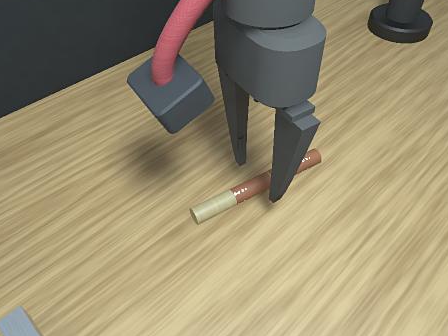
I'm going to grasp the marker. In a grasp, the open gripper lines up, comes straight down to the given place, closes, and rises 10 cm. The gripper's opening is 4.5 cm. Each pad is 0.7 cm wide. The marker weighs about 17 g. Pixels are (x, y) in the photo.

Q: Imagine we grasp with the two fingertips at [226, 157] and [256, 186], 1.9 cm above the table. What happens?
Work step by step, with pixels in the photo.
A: Way in: clear.
Between the pads: nothing. They close 0.3 cm short of it.
Answer: The fingers miss it, and close on air.
